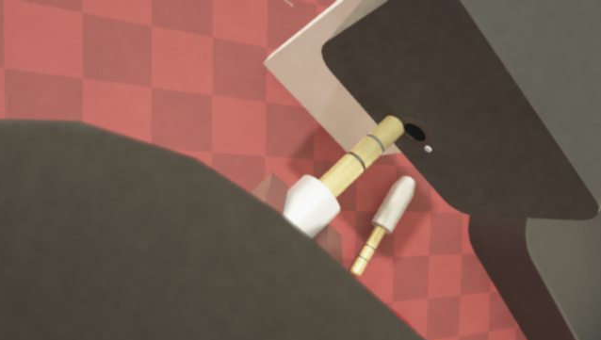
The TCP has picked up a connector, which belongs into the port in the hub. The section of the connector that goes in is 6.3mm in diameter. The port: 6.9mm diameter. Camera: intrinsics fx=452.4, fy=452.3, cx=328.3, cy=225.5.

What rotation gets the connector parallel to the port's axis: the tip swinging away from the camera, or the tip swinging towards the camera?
towards
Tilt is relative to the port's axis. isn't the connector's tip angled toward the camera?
no
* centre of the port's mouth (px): [414, 132]
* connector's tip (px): [396, 123]
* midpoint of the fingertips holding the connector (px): [295, 213]
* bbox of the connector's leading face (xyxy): [390, 116, 403, 130]
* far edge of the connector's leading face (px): [394, 127]
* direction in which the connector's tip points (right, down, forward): [0.68, -0.67, 0.30]
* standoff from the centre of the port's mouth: 0.5 mm
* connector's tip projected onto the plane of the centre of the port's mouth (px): [397, 122]
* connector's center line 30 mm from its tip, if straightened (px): [333, 207]
